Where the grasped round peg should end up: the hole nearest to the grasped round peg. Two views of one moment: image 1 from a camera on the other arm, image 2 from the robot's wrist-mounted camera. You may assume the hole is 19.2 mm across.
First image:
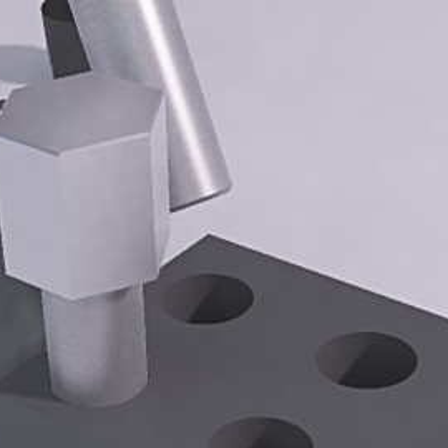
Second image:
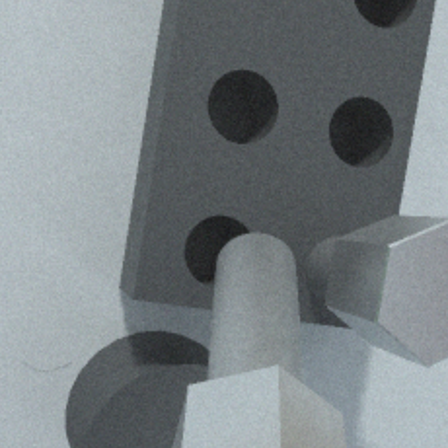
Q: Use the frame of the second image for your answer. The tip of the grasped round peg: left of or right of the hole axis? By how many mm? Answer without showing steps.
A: 3 mm right
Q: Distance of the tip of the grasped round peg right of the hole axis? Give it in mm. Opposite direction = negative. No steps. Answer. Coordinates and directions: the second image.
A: +3
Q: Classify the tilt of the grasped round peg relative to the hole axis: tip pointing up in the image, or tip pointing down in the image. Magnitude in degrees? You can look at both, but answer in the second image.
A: 28° up
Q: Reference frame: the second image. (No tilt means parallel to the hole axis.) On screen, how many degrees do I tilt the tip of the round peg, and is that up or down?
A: 28°, down
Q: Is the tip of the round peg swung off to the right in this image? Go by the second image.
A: Yes.
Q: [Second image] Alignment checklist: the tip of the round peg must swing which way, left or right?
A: left
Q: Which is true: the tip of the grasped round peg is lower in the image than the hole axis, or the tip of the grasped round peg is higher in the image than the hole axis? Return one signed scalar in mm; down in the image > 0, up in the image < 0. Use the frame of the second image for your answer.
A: +2
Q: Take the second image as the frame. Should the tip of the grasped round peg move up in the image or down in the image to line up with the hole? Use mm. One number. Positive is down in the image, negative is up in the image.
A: -2
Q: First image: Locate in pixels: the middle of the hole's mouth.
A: (206, 298)
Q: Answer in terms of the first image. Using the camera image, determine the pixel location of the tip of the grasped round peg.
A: (188, 206)
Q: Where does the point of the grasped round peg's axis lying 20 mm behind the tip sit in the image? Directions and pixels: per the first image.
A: (155, 107)
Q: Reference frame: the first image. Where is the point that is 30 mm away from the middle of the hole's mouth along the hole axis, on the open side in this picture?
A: (203, 167)
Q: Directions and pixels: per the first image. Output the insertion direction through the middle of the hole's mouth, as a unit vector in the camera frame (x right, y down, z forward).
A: [0.10, 0.77, 0.63]
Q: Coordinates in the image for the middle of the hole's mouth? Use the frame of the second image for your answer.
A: (220, 251)
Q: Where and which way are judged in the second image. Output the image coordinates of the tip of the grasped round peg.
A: (255, 265)
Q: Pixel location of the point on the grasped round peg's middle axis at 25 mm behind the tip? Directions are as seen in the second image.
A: (255, 328)
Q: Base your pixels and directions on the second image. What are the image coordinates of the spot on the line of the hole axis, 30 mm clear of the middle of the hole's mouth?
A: (251, 260)
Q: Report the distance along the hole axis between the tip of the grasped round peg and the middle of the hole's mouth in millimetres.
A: 23 mm
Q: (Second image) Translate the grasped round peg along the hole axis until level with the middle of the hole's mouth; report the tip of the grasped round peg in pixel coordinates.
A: (231, 258)
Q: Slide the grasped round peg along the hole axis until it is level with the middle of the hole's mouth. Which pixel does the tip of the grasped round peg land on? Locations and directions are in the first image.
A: (191, 304)
